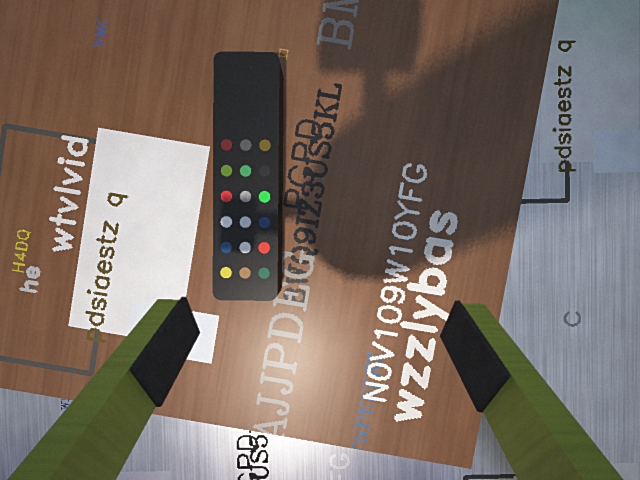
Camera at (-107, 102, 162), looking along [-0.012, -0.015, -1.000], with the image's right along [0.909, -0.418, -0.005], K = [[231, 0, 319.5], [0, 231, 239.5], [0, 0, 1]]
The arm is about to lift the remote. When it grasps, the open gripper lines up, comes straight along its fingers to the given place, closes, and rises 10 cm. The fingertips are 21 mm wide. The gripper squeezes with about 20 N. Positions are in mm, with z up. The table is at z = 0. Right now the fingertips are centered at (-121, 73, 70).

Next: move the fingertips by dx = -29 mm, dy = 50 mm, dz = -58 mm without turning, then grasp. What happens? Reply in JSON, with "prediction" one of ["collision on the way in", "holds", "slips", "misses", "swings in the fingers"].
{"prediction": "holds"}
